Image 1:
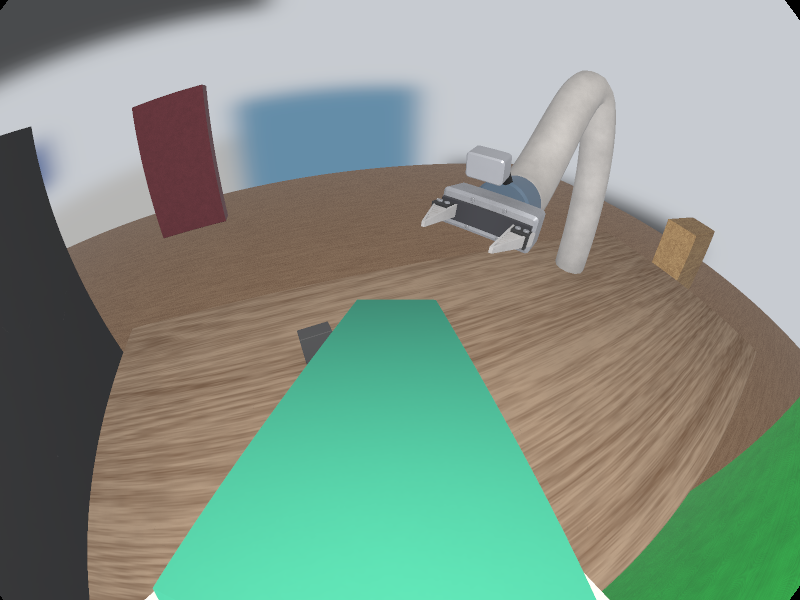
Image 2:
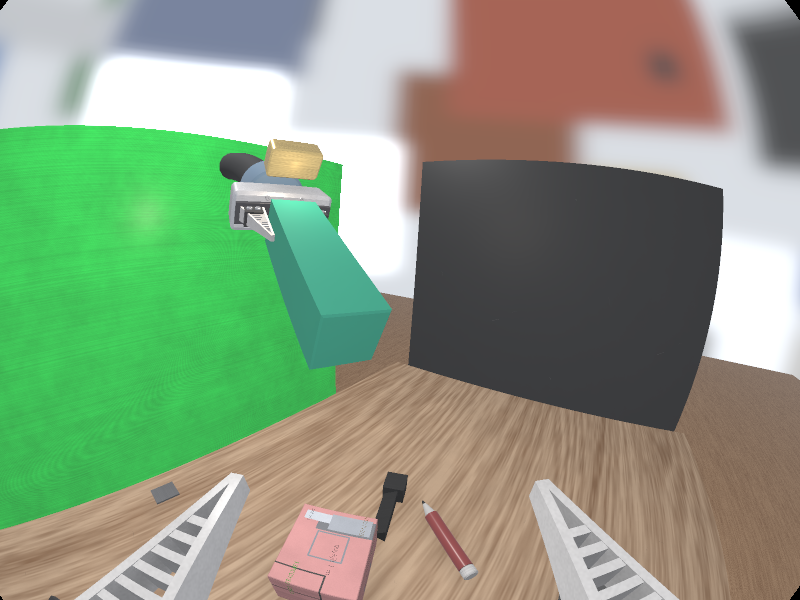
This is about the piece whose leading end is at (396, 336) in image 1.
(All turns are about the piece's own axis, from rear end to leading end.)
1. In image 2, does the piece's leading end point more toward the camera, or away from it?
toward
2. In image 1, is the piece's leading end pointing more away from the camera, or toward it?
away
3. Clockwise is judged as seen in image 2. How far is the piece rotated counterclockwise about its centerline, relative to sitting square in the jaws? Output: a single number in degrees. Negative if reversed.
0
